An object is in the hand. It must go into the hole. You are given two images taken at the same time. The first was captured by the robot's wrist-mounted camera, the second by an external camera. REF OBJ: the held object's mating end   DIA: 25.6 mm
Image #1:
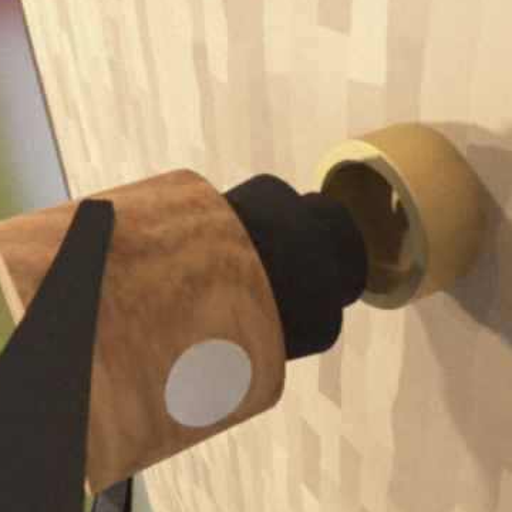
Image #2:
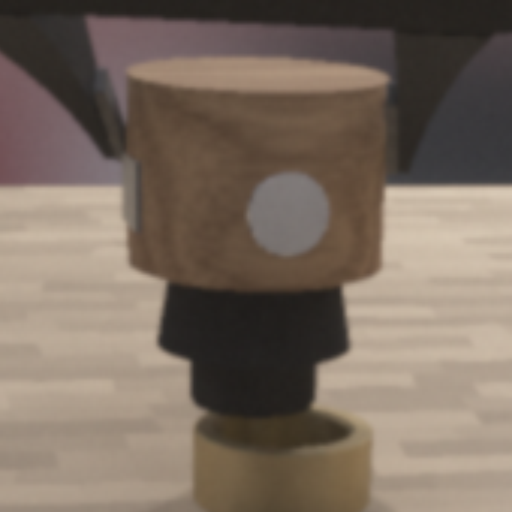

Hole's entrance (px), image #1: (361, 228)
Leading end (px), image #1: (331, 248)
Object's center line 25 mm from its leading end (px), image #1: (229, 287)
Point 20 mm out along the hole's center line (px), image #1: (280, 260)
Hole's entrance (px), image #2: (283, 426)
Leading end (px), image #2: (252, 401)
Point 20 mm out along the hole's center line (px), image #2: (286, 328)
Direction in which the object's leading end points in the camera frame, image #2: [-0.04, 0.93, 0.38]
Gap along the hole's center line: 3.9 mm
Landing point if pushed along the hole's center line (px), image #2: (252, 419)
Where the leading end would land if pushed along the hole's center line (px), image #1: (345, 242)
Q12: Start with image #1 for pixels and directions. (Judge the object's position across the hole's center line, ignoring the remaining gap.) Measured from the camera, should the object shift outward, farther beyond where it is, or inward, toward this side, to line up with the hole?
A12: Inward
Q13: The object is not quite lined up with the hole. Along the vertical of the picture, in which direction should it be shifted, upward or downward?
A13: Upward
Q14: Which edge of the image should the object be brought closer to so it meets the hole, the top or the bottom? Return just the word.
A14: top
